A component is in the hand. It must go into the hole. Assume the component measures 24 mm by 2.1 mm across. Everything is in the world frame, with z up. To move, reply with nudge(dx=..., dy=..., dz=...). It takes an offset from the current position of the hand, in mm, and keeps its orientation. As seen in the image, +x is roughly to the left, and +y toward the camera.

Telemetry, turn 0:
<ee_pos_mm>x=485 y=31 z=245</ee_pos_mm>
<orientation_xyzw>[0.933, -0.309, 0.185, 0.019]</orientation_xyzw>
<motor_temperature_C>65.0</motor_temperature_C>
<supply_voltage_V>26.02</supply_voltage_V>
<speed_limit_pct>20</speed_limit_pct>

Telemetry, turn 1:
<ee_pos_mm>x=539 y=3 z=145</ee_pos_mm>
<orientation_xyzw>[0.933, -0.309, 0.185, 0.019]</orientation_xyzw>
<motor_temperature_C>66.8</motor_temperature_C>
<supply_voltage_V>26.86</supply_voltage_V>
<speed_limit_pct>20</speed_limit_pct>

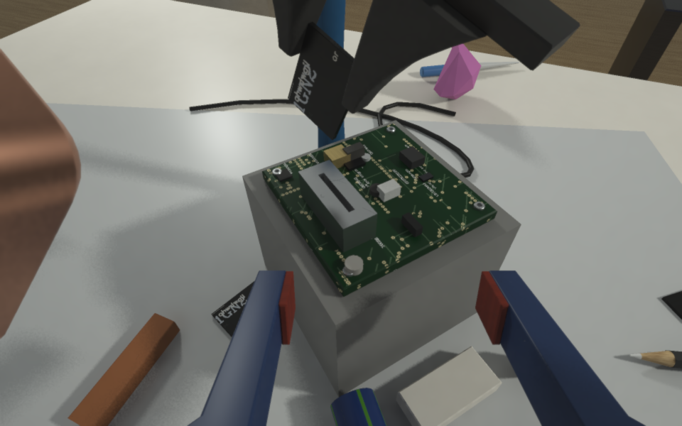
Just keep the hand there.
nudge(dx=0, dy=0, dz=0)
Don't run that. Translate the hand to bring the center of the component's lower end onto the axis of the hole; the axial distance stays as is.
nudge(dx=-10, dy=13, dz=0)
